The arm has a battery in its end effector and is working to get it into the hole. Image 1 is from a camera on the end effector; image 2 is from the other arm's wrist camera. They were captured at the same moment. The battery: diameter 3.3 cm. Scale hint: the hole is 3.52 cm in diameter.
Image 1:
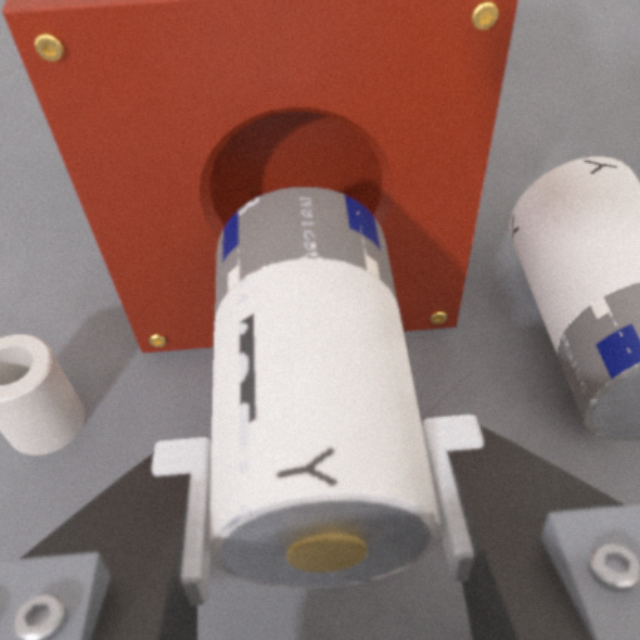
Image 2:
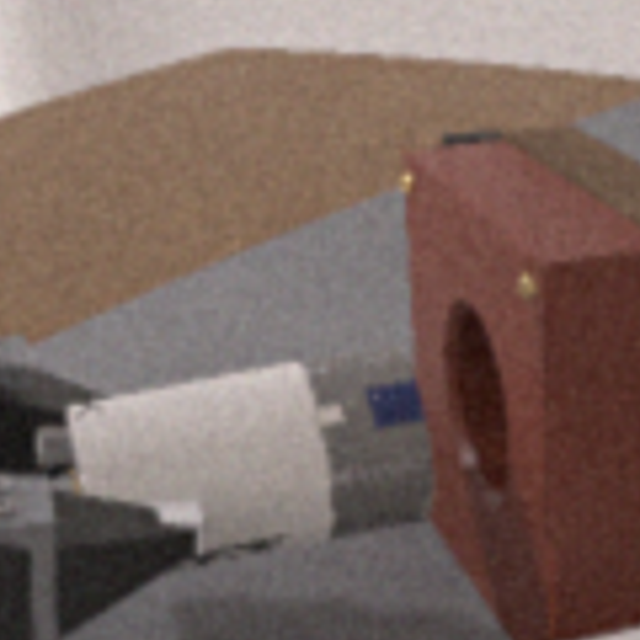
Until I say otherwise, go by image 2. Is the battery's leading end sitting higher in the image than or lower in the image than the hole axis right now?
lower

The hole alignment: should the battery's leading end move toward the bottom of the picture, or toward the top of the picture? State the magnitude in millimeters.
up, 3.5 mm

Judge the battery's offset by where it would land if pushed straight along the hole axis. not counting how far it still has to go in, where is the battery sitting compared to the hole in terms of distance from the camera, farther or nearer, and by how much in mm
farther, 1.7 mm
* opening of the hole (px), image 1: x=297, y=198
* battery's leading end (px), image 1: x=301, y=257
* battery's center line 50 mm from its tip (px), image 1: x=320, y=481
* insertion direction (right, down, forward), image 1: [-0.08, -0.81, 0.58]
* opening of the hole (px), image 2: x=475, y=402
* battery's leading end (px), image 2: x=408, y=433
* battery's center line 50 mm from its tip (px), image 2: x=142, y=486
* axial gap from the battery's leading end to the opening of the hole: 13.0 mm
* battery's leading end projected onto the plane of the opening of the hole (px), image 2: x=475, y=421
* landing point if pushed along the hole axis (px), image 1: x=298, y=214
